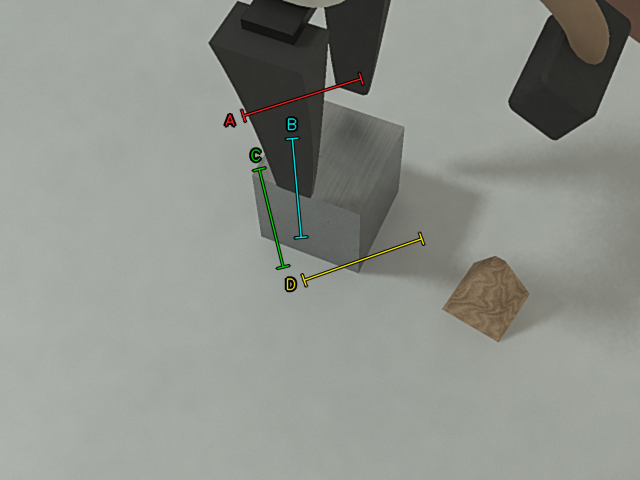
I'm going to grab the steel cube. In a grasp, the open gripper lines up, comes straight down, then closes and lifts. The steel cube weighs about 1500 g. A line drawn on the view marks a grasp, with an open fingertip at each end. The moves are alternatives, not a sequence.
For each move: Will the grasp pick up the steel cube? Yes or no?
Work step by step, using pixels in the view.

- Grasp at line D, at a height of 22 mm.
Open fingertips: (304, 280) and (421, 238)
Way in: clear.
The fingers overlap it by 36 mm from their tips.
They meet a corner or a slope.
That's too steep for friction to hold.
Answer: No

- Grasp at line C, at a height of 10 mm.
Open fingertips: (259, 169) and (283, 267)
Way in: clear.
The fingers overlap it by 48 mm from their tips.
They meet a corner or a slope.
That's too steep for friction to hold.
Answer: No
